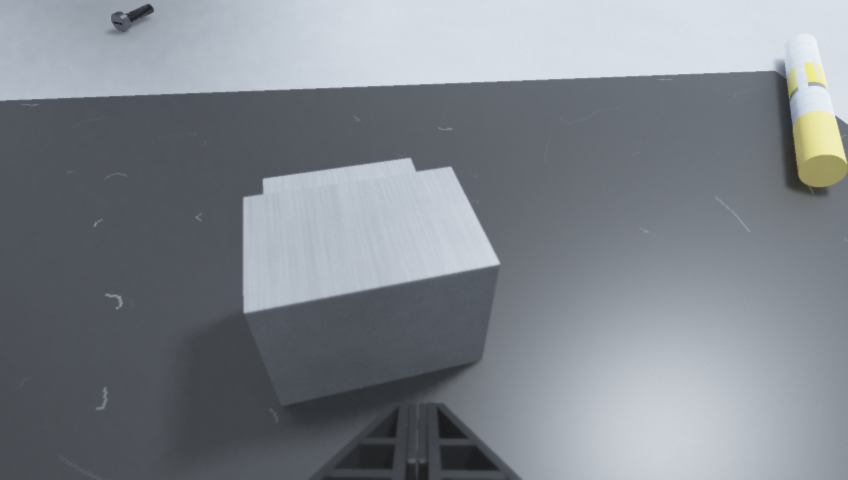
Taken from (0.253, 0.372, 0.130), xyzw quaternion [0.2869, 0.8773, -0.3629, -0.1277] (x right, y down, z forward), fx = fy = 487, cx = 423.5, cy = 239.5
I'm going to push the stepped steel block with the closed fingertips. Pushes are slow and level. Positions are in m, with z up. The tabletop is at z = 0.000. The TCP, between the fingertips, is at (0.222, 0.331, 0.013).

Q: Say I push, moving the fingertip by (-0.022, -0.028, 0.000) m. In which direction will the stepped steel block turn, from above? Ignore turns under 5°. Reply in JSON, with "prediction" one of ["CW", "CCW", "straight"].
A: {"prediction": "CCW"}

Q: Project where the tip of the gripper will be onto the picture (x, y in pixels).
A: (421, 313)

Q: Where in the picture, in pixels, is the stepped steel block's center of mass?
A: (363, 263)

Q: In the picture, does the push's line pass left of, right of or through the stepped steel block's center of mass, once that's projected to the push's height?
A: Right of it
